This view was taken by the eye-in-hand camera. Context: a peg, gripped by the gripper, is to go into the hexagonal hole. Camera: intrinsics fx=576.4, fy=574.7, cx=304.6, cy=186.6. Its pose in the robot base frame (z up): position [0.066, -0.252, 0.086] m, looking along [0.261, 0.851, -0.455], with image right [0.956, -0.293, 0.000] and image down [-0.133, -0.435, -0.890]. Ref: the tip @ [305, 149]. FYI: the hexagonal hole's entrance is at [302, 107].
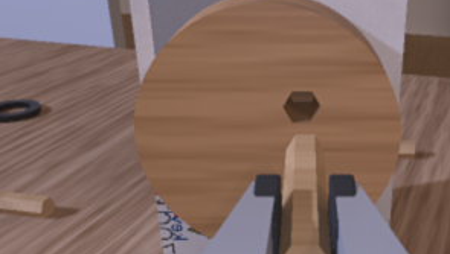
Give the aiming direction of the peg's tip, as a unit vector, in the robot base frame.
[0.29, 0.96, 0.00]
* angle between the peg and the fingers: 0°
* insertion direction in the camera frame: [0.00, -0.46, 0.89]
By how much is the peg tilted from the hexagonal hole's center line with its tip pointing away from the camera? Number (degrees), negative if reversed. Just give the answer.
0
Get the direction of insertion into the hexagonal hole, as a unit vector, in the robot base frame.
[0.29, 0.96, 0.00]
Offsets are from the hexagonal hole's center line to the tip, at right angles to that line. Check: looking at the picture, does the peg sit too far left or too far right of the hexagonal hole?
Too far right
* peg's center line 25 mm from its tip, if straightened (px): [305, 187]
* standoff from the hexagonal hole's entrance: 27 mm
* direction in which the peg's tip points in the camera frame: [0.00, -0.46, 0.89]
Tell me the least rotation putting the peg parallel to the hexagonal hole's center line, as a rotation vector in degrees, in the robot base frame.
[0, 0, 0]
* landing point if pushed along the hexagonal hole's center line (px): [305, 118]
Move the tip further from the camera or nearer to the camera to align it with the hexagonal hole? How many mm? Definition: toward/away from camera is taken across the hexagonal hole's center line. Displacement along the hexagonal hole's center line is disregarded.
4 mm nearer
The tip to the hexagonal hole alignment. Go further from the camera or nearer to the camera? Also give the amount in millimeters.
4 mm nearer
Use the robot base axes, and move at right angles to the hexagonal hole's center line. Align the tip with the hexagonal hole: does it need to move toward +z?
yes
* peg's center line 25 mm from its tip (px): [305, 187]
